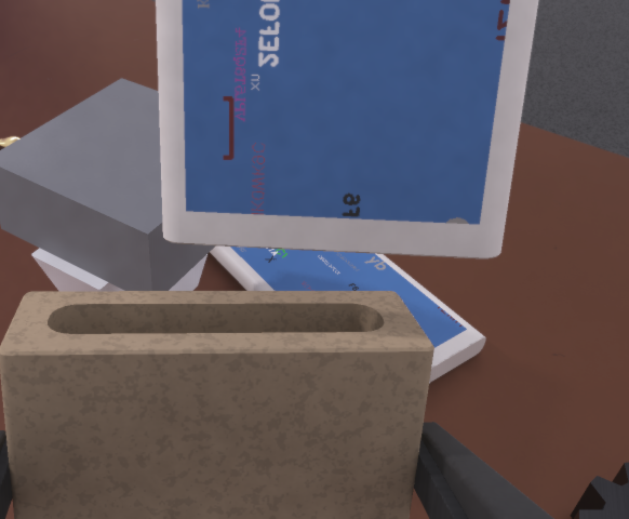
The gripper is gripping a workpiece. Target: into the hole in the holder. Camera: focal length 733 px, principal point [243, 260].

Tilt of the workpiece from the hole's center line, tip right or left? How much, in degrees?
right, 1.4°

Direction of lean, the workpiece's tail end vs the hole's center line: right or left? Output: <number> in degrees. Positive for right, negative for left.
-1.4

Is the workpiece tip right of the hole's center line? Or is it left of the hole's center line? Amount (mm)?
right, 15.3 mm

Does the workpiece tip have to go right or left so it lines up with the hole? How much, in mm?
left, 15.3 mm

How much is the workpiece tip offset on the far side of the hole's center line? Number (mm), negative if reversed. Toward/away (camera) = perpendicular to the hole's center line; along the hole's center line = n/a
+1.4

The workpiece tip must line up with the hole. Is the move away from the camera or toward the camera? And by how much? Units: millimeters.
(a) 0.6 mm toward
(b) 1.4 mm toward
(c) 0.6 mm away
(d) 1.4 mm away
b

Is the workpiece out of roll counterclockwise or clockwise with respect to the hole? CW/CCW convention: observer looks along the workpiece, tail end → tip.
clockwise

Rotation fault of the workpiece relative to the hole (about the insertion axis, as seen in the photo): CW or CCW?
CW
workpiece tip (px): [328, 242]
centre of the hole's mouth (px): [218, 317]
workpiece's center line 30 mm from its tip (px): [340, 22]
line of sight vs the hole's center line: 64.1°

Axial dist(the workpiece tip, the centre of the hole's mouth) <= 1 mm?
no
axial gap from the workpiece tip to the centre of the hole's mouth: 12.3 mm
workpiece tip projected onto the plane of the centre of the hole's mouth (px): [321, 319]
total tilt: 1.5°
